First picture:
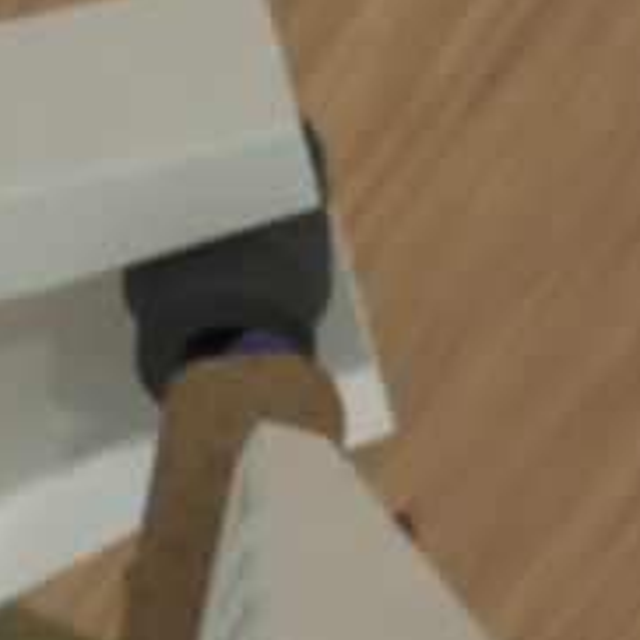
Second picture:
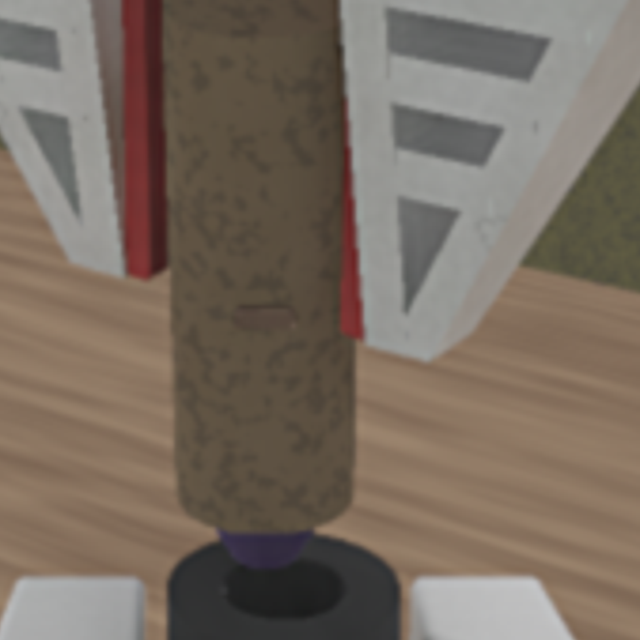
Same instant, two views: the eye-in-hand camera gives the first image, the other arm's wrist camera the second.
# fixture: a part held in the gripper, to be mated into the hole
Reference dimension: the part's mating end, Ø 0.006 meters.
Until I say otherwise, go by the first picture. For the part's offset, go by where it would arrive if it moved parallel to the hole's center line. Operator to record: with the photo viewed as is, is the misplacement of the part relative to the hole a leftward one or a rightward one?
Rightward
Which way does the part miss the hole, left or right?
right
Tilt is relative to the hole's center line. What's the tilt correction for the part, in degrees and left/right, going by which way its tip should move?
6° left
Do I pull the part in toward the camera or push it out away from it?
Push it out away from the camera, 2 mm.
